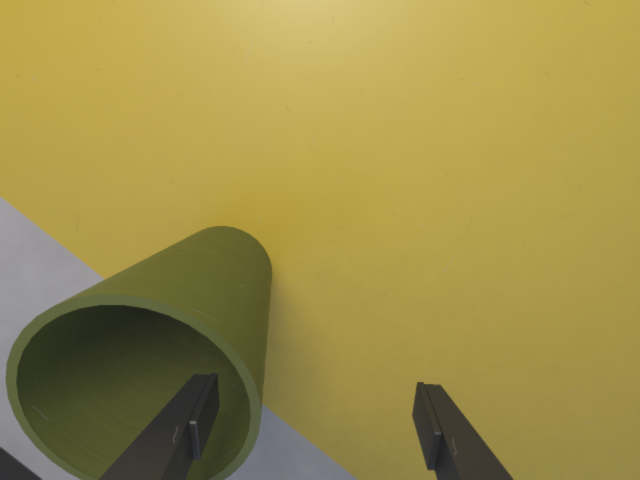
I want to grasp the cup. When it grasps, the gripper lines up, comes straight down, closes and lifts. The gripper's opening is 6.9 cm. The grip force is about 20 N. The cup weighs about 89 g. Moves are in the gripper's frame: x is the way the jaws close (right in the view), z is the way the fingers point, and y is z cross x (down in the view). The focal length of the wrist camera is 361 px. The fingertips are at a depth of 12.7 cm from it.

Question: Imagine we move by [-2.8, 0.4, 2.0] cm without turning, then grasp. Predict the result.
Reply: It's held firmly, and lifts cleanly.
